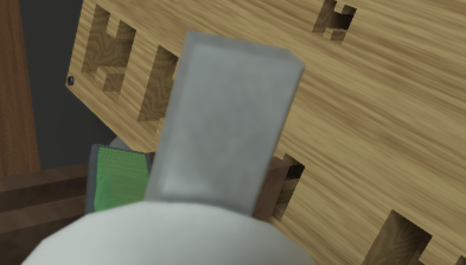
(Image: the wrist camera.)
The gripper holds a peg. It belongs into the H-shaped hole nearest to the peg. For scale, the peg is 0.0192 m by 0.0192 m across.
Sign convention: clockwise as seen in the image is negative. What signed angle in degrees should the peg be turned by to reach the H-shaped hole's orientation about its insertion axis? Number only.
-2.7
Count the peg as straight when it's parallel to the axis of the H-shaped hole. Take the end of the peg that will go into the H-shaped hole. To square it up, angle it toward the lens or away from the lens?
Toward the lens
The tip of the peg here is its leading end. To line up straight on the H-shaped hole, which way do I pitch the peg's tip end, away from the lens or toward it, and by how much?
Toward the lens, 2.9°
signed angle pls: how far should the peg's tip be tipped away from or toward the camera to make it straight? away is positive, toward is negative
-2.9°
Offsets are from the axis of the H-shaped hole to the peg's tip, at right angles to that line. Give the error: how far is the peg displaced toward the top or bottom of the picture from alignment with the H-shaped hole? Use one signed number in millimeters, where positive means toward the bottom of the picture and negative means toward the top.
-1 mm
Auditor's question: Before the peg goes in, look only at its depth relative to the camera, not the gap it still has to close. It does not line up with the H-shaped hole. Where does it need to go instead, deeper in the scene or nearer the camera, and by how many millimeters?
Deeper in the scene, 2 mm
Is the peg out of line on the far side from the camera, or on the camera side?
On the camera side, 2 mm.
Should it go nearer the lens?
No
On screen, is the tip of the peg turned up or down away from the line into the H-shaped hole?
up
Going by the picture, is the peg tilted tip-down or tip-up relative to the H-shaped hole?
tip-up
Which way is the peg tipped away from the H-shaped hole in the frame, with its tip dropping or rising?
rising
